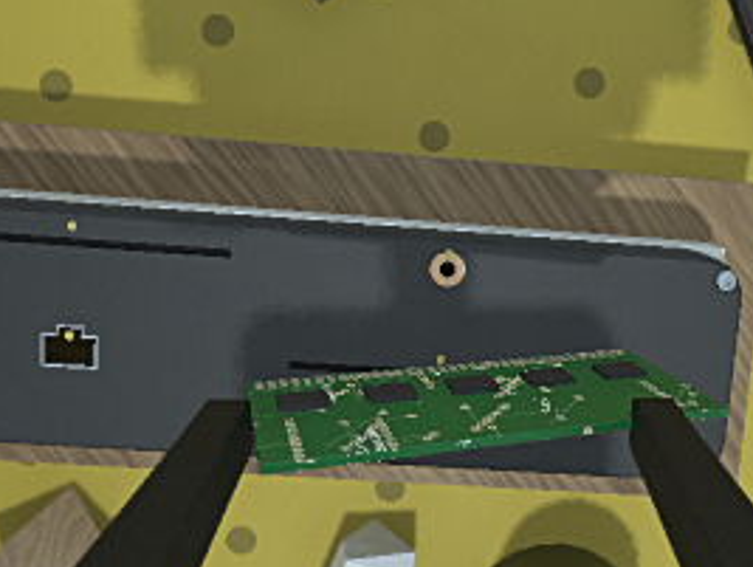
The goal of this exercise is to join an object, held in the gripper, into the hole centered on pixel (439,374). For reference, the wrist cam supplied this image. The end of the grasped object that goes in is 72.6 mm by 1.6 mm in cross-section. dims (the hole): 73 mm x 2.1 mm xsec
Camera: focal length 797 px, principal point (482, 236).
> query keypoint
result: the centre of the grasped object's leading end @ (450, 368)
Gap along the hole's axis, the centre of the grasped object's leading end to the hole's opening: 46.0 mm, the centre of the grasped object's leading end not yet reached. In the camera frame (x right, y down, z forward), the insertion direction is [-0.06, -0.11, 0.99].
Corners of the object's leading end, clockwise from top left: (255, 381), (617, 349), (617, 357), (255, 390)
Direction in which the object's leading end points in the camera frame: [-0.33, -0.15, 0.93]
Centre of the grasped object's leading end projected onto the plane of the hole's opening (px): (447, 315)
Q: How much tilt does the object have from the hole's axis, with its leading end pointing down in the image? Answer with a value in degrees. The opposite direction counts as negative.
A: -2
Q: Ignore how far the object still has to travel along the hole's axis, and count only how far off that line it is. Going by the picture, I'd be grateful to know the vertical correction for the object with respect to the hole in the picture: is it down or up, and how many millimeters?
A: Down, 14.6 mm
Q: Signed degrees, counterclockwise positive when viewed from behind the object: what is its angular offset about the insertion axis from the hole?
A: +4
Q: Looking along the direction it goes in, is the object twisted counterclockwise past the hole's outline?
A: Yes.
